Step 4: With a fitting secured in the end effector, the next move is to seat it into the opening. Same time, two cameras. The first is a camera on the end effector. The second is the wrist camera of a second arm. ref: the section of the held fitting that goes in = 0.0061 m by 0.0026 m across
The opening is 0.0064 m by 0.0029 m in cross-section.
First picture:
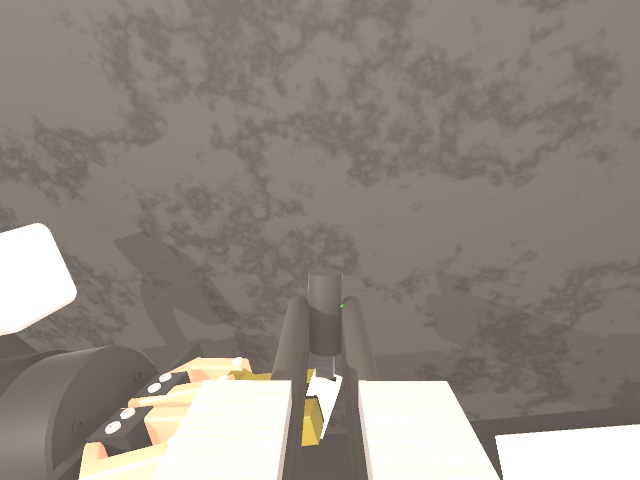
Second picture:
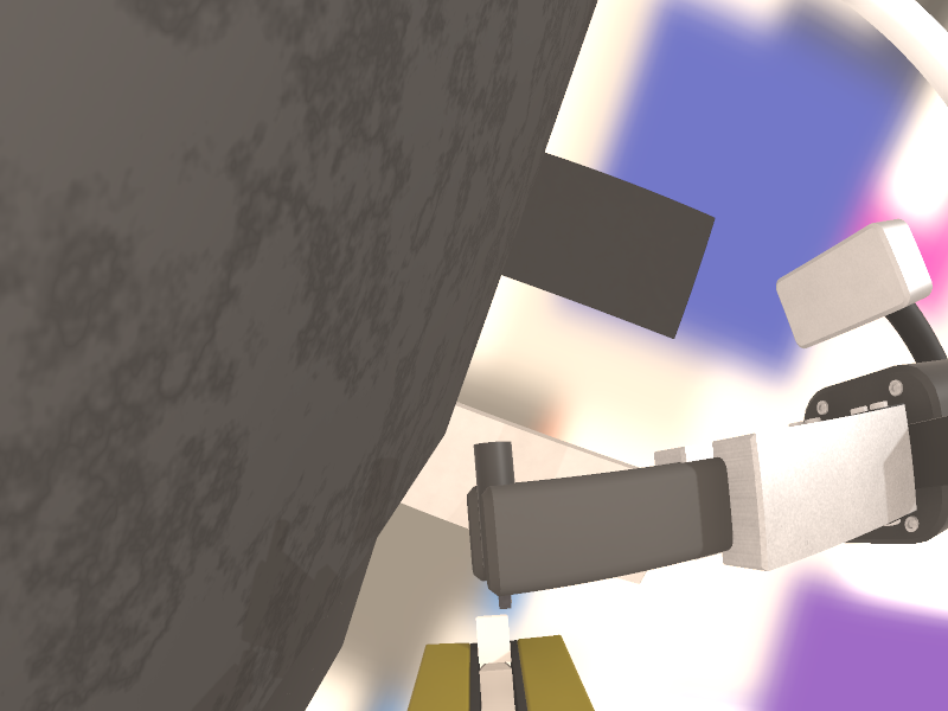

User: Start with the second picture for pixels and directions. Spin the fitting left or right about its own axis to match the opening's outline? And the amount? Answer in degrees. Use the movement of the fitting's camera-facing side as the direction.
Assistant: 4 degrees right
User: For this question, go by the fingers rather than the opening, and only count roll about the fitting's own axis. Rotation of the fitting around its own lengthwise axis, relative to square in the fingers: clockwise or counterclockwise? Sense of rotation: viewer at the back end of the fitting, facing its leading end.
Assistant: clockwise
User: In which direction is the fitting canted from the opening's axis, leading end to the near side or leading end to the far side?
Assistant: far side
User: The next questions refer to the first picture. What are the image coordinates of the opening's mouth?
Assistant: (327, 376)
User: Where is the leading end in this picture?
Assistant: (325, 376)
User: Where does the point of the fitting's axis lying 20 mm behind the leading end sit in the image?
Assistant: (325, 321)
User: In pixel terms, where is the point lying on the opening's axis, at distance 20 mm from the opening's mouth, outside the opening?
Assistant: (343, 327)
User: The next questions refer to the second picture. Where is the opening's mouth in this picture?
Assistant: (491, 615)
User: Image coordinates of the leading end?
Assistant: (505, 605)
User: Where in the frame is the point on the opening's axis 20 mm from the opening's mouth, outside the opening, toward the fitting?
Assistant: (485, 531)
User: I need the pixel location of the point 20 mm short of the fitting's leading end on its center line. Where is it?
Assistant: (498, 519)
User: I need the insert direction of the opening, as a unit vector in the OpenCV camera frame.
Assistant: [0.06, 0.86, -0.51]
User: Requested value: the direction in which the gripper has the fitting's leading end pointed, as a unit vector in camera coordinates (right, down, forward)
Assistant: [0.08, 0.96, -0.26]
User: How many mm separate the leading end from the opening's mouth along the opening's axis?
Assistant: 2.0 mm
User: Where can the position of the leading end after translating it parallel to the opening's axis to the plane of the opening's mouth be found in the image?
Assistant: (506, 614)
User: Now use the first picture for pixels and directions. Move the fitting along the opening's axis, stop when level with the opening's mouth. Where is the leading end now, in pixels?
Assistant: (323, 380)
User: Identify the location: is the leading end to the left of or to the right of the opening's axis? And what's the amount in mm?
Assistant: 0.9 mm left
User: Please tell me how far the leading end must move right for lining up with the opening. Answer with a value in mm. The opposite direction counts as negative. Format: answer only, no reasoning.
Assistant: 0.9
